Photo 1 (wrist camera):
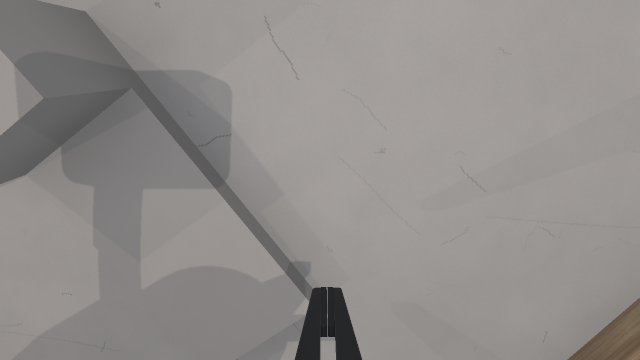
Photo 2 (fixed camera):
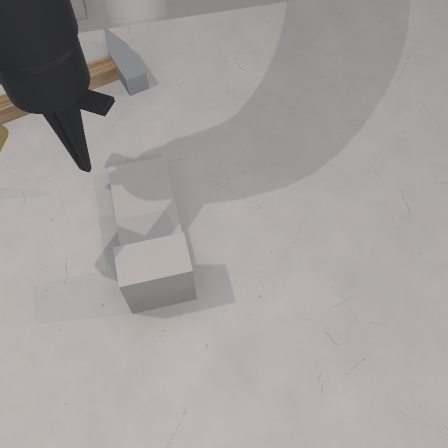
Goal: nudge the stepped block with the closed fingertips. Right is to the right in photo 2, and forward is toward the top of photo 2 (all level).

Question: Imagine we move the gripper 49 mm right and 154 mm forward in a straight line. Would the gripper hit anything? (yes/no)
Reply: no
